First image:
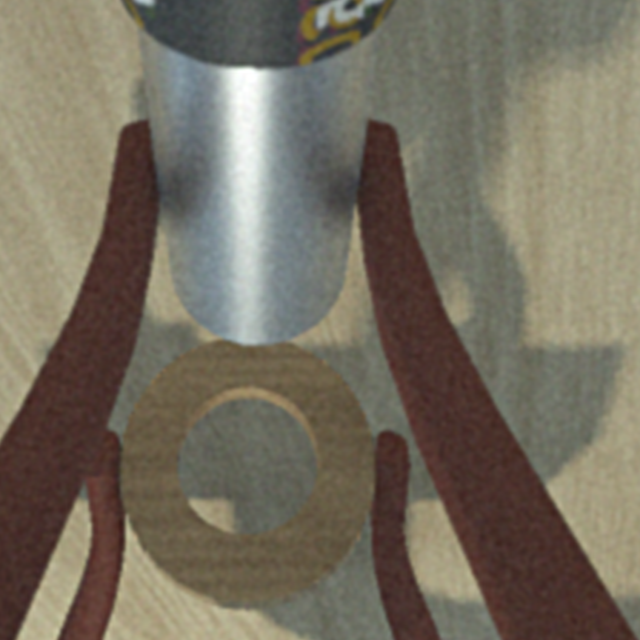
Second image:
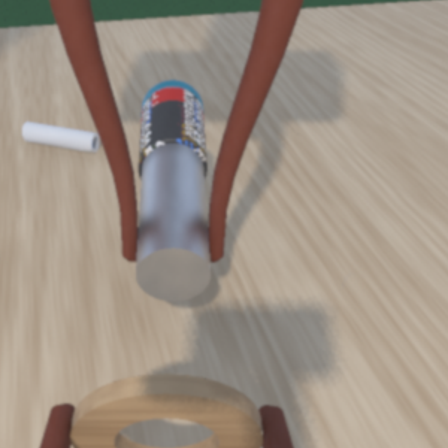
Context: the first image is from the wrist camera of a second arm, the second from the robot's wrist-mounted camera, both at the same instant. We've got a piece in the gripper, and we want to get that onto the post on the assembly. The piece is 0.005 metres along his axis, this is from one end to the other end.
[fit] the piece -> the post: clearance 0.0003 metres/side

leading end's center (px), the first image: (247, 457)
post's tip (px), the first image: (258, 259)
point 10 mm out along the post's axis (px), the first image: (258, 295)
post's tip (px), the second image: (173, 276)
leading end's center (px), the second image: (166, 424)
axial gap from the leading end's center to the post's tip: 54.2 mm
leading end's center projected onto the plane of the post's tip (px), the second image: (167, 259)
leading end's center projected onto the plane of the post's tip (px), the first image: (244, 309)
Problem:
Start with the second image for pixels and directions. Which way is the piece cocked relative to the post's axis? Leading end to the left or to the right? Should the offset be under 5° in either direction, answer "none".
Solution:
none
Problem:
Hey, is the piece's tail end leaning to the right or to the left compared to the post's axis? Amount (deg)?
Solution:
0°
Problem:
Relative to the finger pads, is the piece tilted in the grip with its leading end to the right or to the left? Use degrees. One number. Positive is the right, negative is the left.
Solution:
0
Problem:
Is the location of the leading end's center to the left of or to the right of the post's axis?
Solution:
left
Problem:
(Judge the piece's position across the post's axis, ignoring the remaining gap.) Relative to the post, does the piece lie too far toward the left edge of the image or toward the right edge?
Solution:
It lies too far toward the left edge.
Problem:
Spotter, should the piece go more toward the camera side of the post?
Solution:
No
